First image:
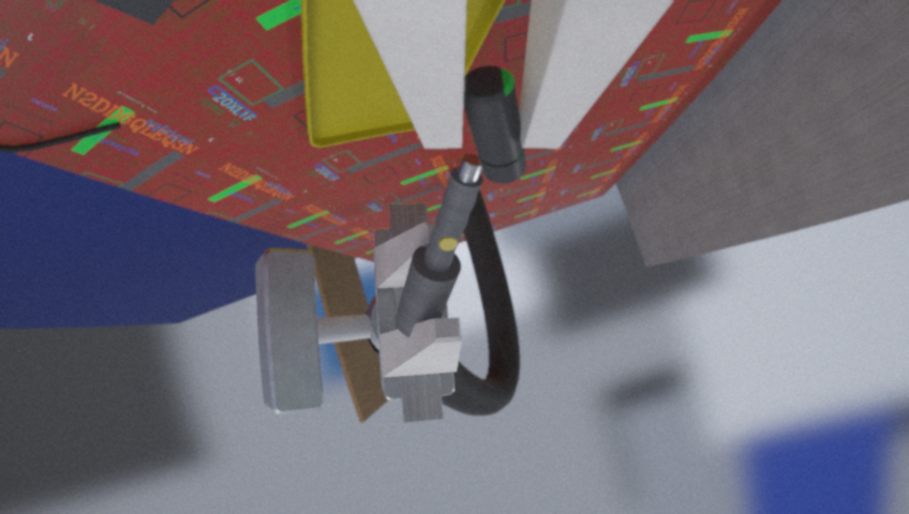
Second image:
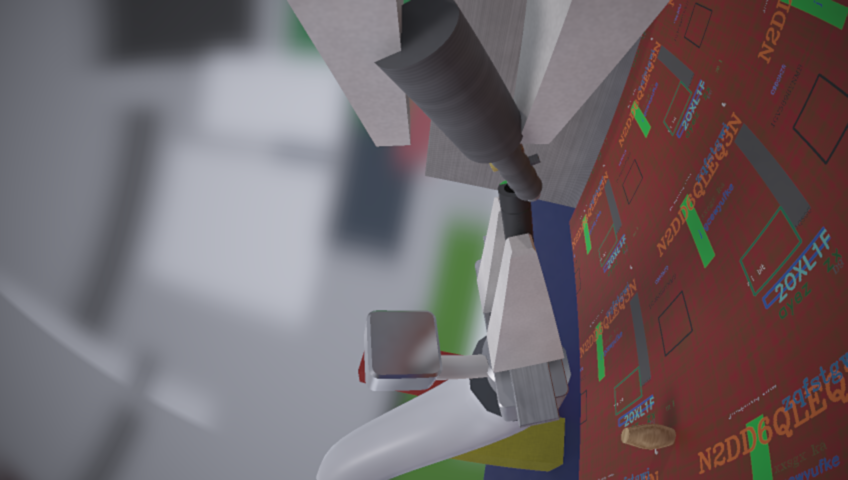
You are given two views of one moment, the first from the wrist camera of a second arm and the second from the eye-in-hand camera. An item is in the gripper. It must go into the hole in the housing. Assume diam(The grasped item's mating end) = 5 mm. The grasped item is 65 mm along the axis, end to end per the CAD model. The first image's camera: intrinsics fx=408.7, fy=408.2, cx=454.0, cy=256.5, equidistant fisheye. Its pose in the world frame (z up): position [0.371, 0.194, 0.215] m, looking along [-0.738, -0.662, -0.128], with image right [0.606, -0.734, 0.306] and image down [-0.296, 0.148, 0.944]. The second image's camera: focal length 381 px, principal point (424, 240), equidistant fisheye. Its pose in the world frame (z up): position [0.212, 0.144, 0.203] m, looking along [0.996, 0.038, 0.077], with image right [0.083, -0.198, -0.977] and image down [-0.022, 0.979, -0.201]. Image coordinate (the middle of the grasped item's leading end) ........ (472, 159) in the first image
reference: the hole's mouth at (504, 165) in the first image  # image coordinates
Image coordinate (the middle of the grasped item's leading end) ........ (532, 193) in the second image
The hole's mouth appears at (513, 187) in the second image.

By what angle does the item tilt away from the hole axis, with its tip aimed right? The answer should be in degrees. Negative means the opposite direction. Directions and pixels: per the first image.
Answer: 30

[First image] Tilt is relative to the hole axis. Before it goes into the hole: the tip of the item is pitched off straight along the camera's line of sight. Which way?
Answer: Away from the lens

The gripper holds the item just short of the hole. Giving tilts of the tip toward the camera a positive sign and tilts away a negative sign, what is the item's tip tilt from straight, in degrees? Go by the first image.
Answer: -16°

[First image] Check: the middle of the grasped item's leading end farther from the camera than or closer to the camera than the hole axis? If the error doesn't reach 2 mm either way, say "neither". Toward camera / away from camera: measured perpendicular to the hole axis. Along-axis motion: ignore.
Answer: farther

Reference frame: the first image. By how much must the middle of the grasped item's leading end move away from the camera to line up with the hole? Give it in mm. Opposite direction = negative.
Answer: -4.9
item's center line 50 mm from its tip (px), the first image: (425, 295)
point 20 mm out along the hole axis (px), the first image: (513, 212)
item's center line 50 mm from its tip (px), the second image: (457, 86)
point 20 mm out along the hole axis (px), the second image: (505, 125)
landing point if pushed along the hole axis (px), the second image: (532, 197)
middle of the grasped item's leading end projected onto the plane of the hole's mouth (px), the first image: (471, 155)

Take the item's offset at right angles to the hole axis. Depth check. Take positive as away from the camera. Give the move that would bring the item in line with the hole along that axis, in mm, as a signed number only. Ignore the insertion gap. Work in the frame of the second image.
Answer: +5.9

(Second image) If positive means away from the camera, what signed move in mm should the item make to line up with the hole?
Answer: +5.9 mm
